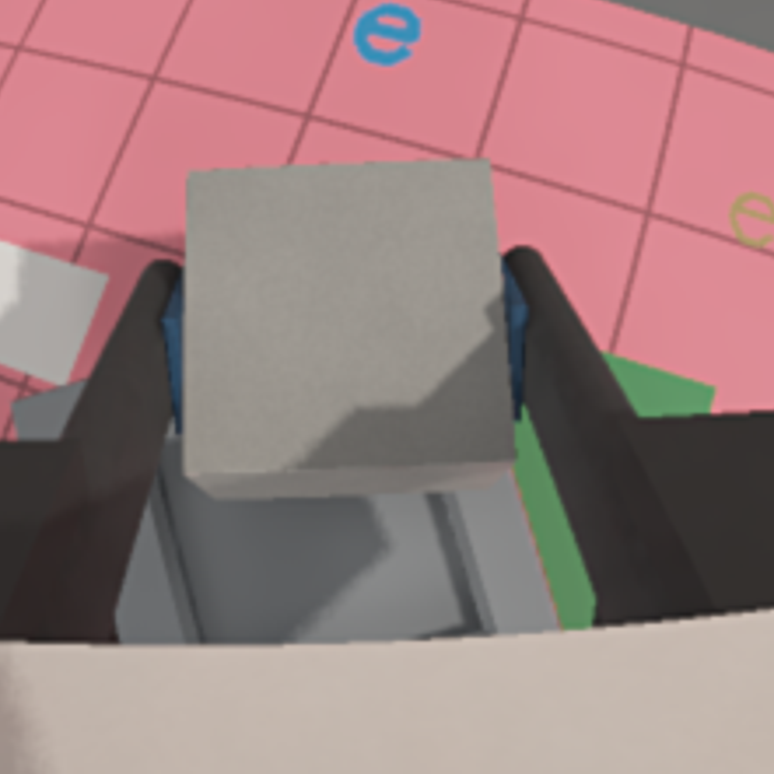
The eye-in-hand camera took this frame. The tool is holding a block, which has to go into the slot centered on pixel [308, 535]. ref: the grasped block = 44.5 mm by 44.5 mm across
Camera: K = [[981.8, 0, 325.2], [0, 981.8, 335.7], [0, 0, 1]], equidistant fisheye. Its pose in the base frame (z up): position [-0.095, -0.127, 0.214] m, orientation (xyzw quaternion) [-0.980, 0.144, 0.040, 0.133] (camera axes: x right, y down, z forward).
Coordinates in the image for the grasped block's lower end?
(346, 363)
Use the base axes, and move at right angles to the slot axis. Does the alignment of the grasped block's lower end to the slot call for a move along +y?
no
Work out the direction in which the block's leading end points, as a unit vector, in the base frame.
[-0.09, 0.00, -1.00]
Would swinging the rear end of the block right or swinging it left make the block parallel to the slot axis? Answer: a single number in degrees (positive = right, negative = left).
-5
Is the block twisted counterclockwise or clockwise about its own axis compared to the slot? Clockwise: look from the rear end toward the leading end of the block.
clockwise
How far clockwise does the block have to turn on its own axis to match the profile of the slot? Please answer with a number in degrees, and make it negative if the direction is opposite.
-14
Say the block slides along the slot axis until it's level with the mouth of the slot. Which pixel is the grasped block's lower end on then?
(348, 366)
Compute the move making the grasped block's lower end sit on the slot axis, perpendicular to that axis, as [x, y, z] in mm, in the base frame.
[-14.1, -25.6, 0.0]
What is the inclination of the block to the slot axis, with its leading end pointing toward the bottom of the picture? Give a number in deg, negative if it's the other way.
+1
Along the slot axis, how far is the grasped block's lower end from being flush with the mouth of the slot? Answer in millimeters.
Unclear when looking along the axis: probably 0 to 16 mm. A look from the side would settle it.
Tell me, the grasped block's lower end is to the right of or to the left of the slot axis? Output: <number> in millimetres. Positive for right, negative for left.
+7
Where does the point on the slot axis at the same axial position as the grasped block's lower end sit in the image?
(306, 534)
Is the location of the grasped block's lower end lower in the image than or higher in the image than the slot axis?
higher
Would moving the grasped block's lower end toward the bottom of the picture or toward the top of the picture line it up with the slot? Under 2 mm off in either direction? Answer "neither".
down
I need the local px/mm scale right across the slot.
6.0
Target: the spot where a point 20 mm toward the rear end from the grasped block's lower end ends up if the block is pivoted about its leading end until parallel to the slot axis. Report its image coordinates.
(333, 332)
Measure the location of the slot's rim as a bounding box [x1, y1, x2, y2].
[145, 364, 483, 703]
